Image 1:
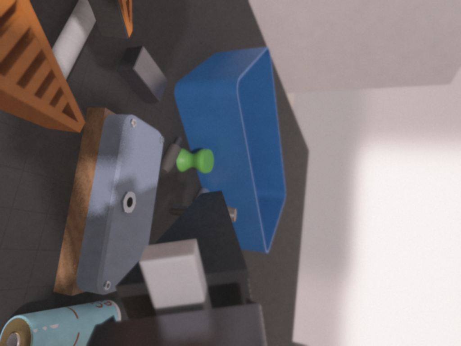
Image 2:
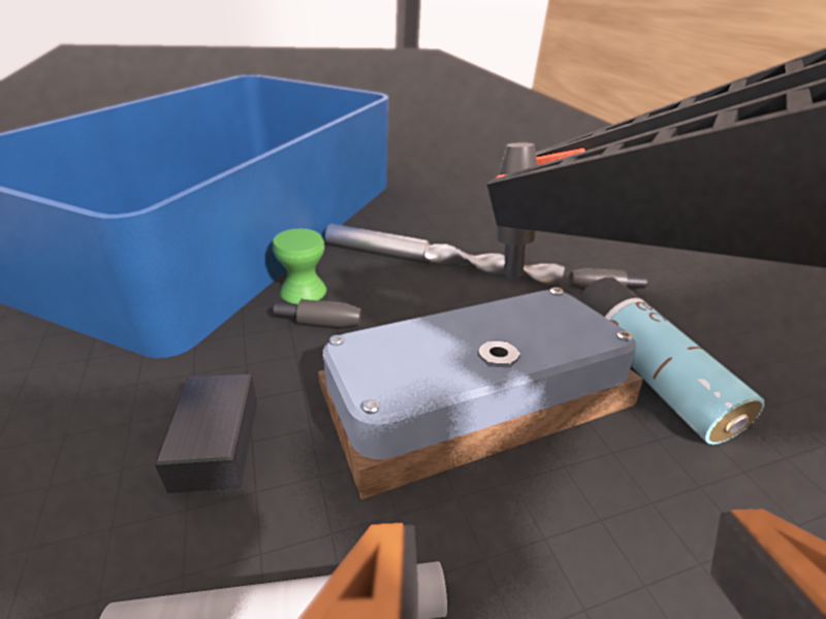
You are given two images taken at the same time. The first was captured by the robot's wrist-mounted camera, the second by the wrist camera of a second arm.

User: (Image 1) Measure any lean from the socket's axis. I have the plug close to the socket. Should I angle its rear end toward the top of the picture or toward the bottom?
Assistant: Bottom
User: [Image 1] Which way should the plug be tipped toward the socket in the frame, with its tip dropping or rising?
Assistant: rising
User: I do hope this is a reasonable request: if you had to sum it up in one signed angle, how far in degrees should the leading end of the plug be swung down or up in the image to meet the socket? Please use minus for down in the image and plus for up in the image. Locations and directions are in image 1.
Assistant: +2°
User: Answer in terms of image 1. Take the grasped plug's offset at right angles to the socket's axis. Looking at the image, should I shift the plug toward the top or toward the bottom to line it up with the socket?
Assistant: Shift it toward the top of the image.
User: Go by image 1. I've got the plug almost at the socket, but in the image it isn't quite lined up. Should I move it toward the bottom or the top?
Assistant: top
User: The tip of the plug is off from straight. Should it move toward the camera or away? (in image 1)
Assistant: away
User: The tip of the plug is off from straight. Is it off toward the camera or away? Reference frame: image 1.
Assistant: toward
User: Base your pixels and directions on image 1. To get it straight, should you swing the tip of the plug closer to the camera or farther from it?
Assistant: farther
